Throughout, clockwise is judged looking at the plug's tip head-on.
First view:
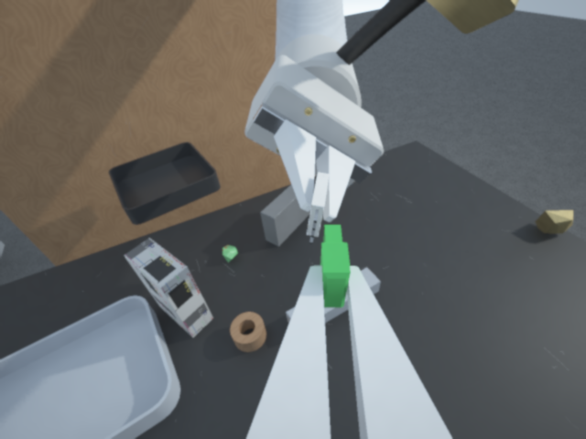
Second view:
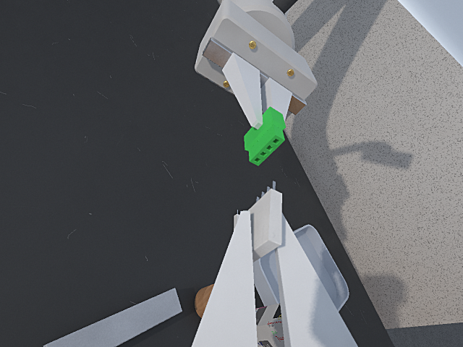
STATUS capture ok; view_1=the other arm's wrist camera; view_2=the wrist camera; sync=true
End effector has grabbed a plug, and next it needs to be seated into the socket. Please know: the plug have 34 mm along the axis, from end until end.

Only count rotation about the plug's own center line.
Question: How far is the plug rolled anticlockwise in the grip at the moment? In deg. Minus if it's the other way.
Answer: 29
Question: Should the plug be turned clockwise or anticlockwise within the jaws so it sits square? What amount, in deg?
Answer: 29° clockwise
